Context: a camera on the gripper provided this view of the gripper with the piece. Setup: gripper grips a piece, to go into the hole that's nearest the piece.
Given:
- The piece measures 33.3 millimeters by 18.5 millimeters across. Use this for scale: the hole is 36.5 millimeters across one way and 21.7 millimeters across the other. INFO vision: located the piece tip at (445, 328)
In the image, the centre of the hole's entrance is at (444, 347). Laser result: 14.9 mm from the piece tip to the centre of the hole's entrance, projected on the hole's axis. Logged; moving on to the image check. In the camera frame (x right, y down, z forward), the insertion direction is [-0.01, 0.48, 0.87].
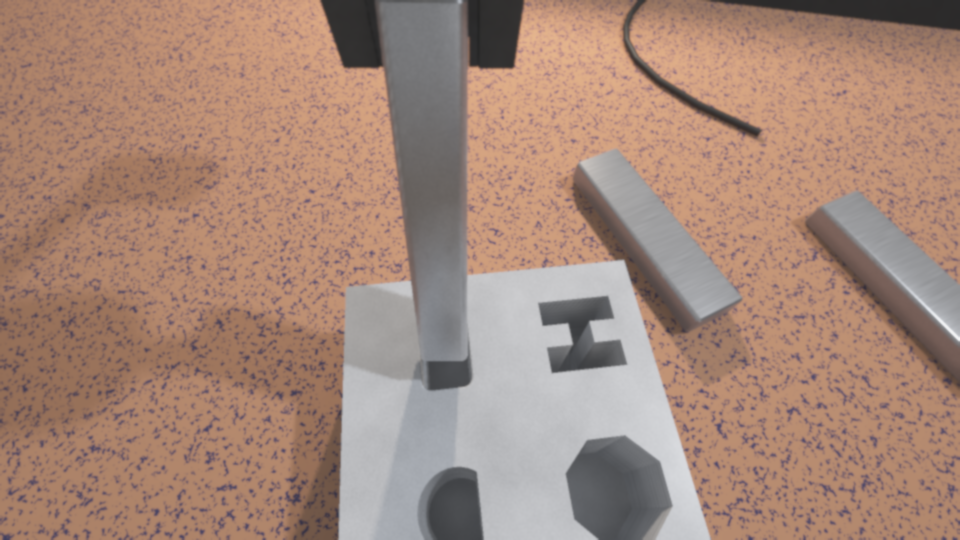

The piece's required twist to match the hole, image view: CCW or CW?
CCW

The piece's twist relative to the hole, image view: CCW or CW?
CW

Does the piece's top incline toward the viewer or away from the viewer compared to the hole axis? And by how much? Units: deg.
Away, 15°

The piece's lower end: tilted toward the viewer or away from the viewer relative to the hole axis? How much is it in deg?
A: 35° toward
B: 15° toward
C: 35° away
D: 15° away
B

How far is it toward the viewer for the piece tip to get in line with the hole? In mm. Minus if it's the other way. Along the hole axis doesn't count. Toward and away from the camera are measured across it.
+2.7

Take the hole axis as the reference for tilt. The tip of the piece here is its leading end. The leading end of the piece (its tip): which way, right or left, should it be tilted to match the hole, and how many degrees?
Right, 3°

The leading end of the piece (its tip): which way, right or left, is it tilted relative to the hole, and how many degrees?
Left, 3°
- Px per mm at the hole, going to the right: 2.3
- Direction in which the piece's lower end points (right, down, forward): [-0.02, 0.70, 0.71]
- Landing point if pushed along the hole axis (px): (447, 340)
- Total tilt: 16°
